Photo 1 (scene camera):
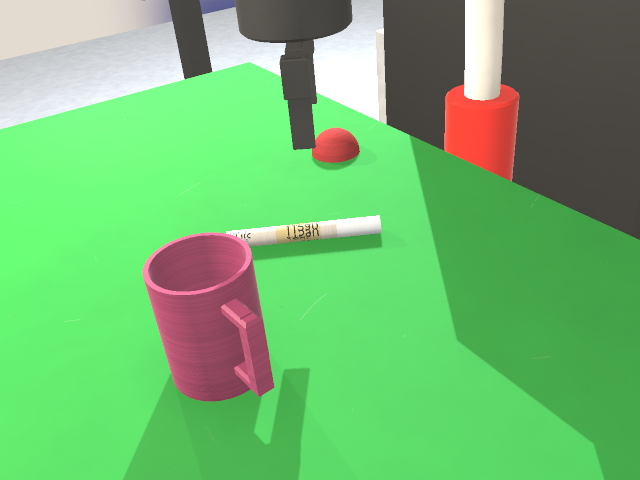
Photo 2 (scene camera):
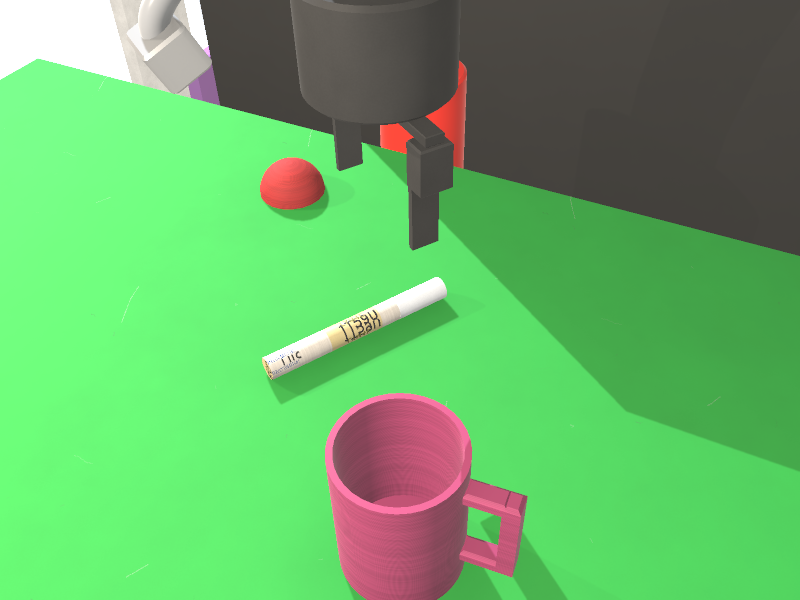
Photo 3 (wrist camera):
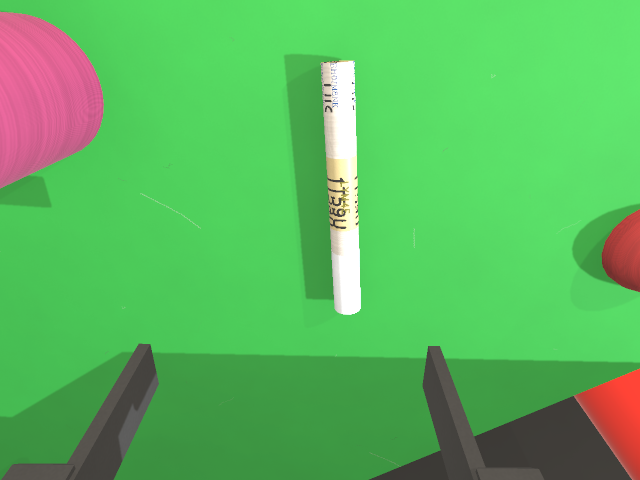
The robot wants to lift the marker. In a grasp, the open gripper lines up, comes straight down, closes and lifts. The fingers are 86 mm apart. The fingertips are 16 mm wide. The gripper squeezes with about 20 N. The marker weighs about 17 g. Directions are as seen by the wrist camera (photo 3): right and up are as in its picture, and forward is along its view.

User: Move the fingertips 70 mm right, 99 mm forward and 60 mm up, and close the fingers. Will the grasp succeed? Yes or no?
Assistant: No

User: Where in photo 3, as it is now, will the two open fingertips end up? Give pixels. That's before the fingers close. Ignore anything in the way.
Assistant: (351, 201) and (506, 202)

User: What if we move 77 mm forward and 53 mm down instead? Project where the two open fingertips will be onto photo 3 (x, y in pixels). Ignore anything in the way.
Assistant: (215, 423) and (386, 424)

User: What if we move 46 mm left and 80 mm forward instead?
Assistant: (126, 316) and (295, 317)
